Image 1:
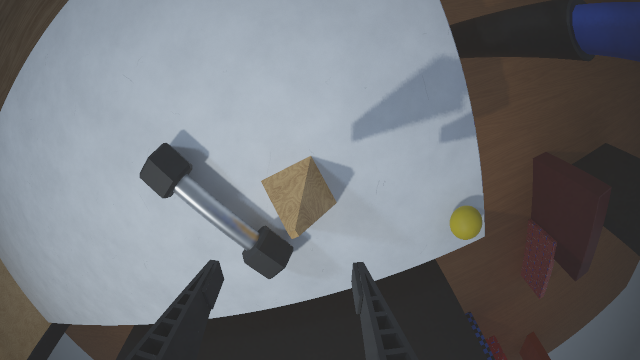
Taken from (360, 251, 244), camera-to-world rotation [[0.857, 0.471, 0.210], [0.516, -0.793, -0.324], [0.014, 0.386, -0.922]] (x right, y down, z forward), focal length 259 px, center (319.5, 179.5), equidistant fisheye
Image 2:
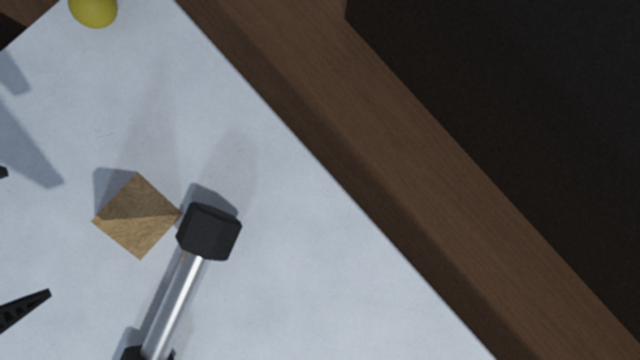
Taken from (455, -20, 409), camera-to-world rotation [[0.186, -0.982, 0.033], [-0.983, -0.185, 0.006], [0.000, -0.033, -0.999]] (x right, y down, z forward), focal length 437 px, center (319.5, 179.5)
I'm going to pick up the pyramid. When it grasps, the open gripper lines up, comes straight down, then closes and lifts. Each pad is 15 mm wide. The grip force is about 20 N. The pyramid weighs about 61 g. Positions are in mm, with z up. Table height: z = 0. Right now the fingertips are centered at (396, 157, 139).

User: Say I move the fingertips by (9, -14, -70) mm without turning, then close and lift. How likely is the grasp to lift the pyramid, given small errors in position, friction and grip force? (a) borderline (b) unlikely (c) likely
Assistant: a

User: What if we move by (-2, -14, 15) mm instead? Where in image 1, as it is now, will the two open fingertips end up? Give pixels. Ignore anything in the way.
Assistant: (204, 299) and (336, 305)

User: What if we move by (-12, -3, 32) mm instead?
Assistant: (180, 304) and (333, 314)

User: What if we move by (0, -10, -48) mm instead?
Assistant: (236, 234) and (335, 235)

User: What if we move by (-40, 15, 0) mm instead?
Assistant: (165, 217) and (299, 221)

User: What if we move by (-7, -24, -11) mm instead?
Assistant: (206, 275) and (317, 280)

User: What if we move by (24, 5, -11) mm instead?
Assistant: (265, 269) and (386, 267)

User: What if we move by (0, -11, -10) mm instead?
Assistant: (221, 269) and (339, 272)
